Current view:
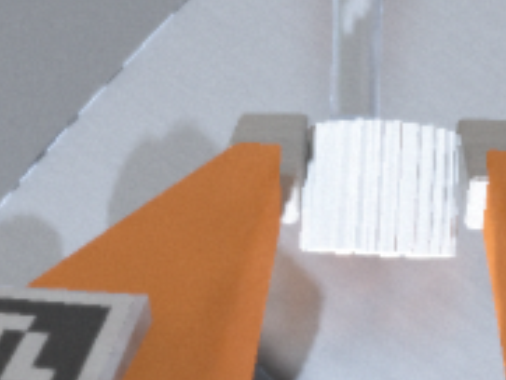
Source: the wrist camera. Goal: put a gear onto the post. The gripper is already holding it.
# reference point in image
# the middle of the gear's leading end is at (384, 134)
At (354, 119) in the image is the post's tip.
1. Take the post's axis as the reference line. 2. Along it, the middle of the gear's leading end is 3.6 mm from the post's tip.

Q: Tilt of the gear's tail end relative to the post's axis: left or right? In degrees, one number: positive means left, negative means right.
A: 1
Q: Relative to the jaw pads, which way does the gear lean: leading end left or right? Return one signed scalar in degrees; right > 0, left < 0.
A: 1
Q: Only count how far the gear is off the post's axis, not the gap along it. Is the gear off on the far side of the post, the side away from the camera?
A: No
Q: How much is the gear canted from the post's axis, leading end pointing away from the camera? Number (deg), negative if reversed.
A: 0
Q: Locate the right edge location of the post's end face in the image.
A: (379, 120)
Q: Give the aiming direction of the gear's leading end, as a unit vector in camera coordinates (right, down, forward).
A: [0.06, -0.99, 0.10]
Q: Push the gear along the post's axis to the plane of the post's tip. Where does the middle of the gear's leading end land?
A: (384, 111)
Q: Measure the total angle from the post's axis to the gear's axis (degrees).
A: 1 degree
